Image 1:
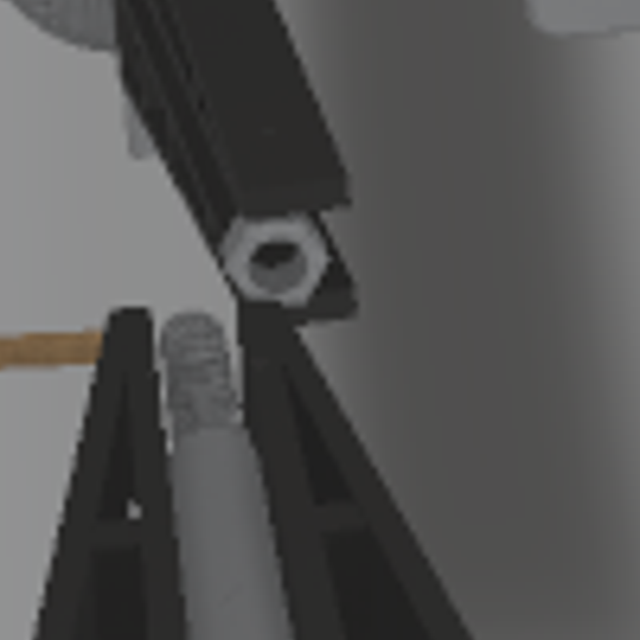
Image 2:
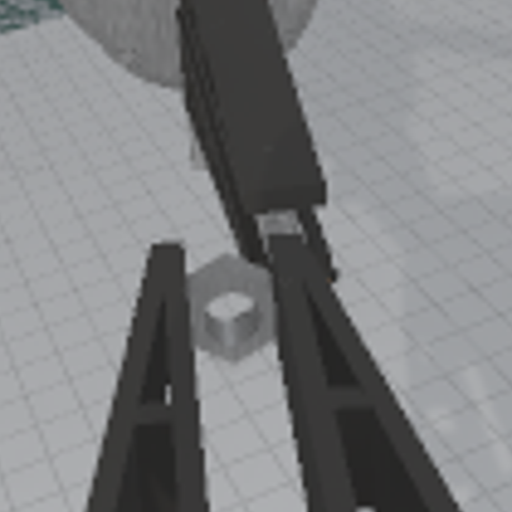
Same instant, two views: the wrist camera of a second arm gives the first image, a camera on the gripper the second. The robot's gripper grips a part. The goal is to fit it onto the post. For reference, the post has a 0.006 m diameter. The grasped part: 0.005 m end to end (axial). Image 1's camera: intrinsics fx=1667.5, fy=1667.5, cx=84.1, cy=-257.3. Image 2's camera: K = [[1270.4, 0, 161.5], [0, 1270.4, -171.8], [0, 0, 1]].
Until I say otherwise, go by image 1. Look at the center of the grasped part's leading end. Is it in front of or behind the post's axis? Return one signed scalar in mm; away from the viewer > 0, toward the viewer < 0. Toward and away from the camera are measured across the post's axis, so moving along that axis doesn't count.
12

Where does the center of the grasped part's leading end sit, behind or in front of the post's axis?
behind

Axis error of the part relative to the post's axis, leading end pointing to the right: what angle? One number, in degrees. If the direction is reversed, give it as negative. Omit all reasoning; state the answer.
0

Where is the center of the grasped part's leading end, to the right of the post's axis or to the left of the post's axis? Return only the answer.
right
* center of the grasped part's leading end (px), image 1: [277, 266]
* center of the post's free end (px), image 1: [192, 336]
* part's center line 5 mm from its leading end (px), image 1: [271, 241]
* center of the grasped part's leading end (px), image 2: [228, 294]
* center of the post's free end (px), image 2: [288, 252]
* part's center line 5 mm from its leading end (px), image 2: [232, 319]
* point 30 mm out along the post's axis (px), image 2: [333, 388]
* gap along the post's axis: 26 mm
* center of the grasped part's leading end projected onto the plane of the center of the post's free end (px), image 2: [203, 188]
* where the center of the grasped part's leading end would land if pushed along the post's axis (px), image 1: [318, 430]
